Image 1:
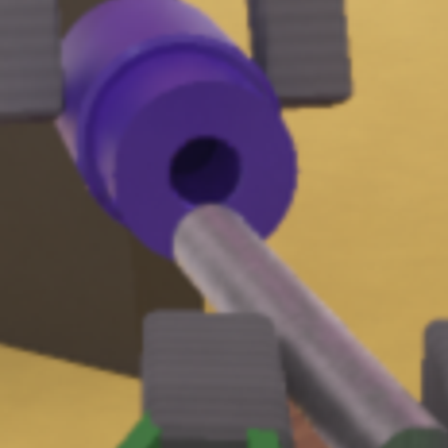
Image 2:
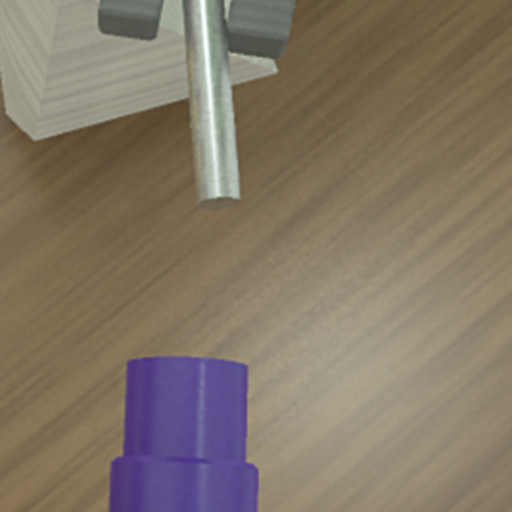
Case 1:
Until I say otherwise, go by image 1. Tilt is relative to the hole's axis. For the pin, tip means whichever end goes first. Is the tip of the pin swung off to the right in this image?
No.

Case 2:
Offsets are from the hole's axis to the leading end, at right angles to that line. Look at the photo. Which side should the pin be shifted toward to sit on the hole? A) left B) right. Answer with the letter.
B

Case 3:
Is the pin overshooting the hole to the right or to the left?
left

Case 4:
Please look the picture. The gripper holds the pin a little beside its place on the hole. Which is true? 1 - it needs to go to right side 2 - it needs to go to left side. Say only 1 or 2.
1

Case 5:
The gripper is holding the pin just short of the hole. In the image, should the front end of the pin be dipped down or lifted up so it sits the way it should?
down

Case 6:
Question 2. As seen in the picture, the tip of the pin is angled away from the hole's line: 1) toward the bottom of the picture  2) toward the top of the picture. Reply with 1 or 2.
2

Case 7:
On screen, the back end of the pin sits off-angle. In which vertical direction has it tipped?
Down
